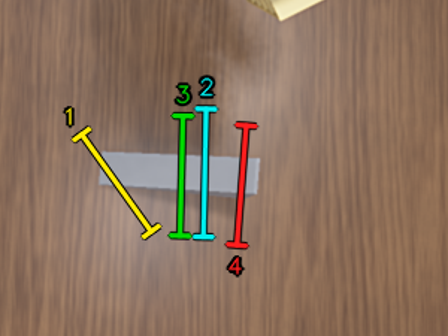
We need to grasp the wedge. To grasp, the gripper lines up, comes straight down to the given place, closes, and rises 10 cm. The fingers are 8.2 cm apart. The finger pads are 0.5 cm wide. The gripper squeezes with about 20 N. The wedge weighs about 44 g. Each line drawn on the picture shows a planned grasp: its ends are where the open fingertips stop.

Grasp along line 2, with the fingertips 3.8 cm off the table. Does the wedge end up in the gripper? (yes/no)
no
